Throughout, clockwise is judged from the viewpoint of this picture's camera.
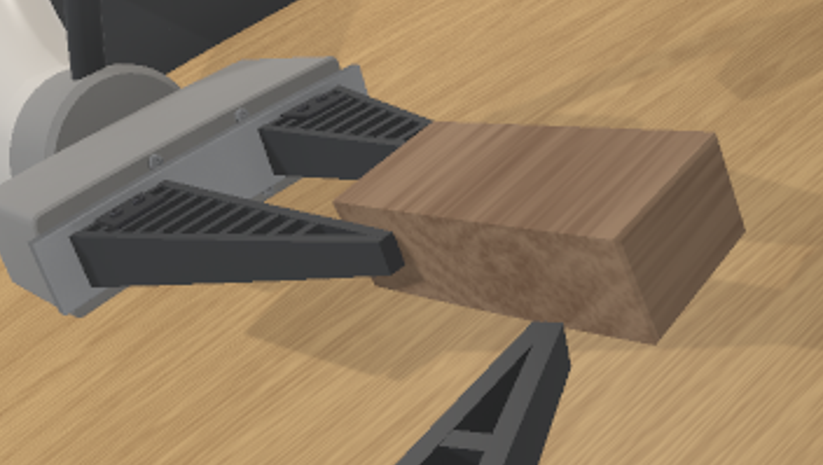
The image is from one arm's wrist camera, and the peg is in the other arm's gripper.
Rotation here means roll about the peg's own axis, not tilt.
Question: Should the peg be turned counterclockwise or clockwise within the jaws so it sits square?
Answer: Clockwise
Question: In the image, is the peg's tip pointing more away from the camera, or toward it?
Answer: Toward
